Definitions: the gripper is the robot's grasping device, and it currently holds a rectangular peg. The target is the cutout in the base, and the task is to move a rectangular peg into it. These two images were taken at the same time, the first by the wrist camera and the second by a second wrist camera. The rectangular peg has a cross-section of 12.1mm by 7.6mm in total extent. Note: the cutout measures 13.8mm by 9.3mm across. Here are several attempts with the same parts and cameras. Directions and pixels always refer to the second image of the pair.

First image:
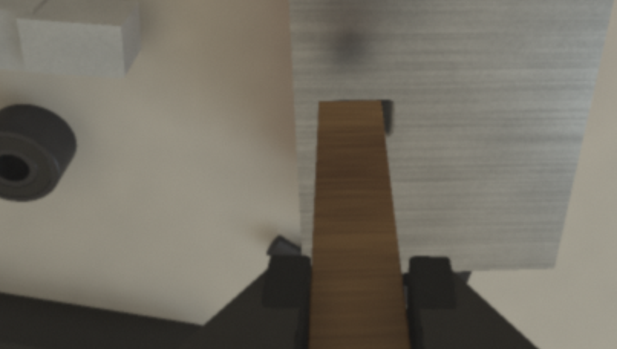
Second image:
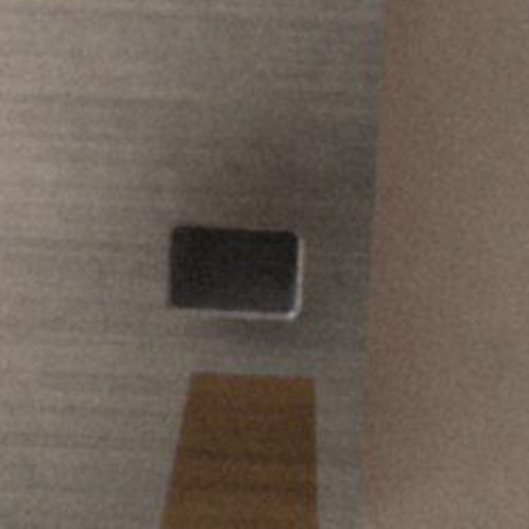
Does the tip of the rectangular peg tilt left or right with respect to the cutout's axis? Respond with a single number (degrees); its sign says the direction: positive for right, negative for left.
0
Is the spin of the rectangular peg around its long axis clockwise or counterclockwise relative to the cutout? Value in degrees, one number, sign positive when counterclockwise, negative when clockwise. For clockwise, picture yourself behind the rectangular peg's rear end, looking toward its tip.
0
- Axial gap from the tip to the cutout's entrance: 12.2 mm

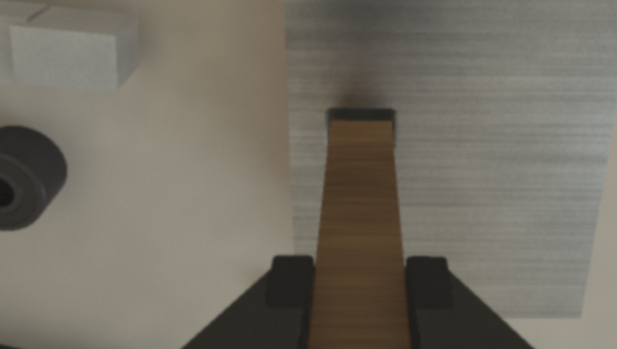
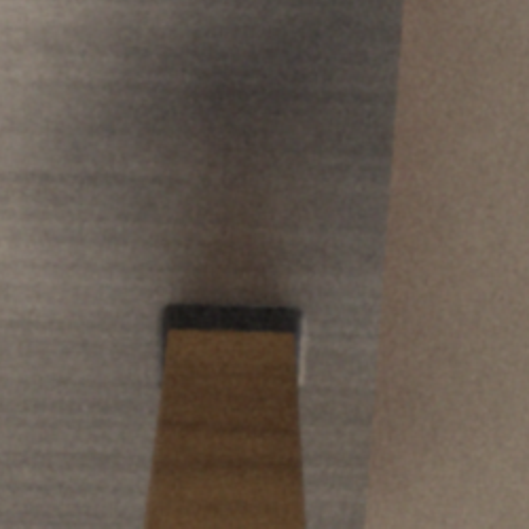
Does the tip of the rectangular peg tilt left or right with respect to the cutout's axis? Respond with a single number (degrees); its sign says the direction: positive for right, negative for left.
0
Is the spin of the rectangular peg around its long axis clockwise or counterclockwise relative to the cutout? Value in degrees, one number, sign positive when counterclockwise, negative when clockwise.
0
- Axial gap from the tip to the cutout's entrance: 2.9 mm

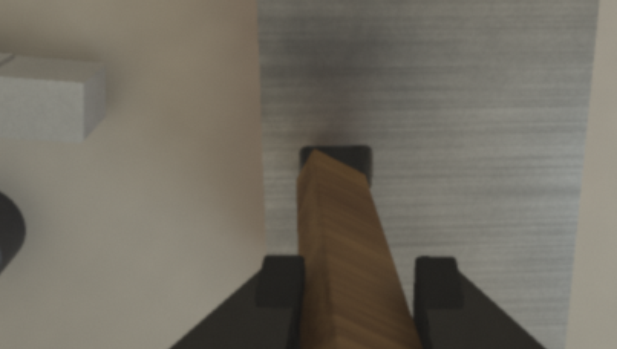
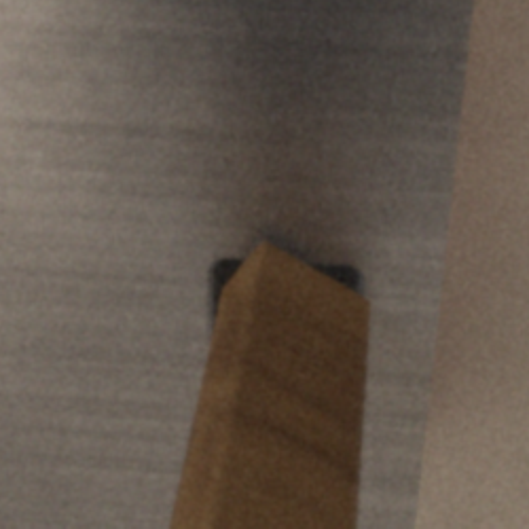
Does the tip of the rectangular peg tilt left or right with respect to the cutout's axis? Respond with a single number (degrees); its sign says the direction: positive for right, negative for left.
4
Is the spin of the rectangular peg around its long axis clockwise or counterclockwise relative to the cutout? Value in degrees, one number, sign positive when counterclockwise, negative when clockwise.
-30
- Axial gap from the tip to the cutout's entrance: 0.7 mm

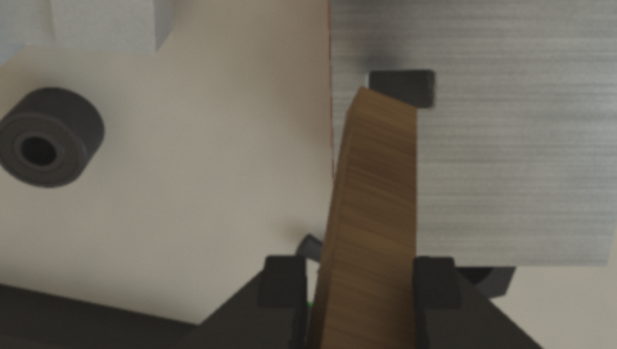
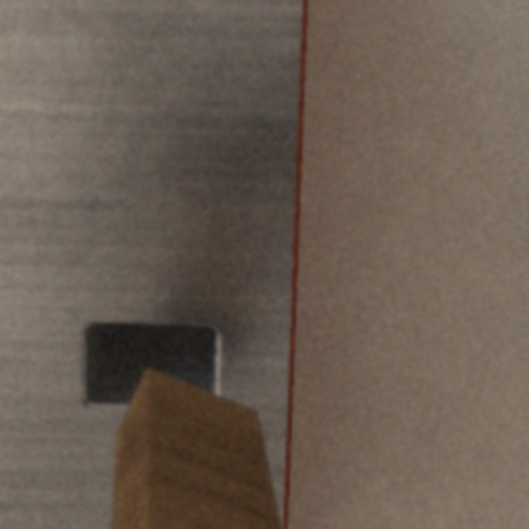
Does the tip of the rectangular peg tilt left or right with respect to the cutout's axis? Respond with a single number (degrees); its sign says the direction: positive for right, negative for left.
-4
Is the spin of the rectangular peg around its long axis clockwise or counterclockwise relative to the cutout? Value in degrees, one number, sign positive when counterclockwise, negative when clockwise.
-23
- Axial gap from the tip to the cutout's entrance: 9.3 mm

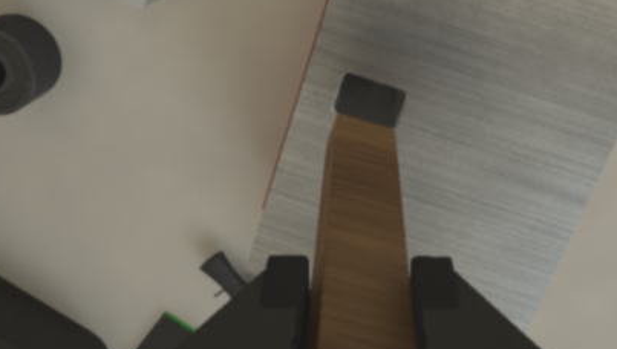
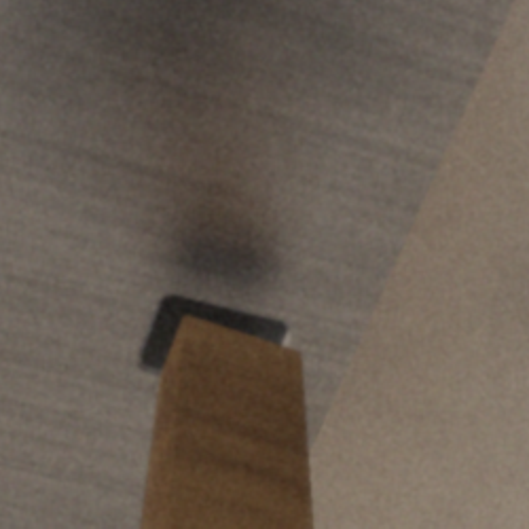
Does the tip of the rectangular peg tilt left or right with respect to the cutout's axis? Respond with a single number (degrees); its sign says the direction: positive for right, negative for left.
3
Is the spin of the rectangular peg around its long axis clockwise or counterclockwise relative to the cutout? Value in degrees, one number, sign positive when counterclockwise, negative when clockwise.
-1
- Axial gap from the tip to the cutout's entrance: 8.4 mm
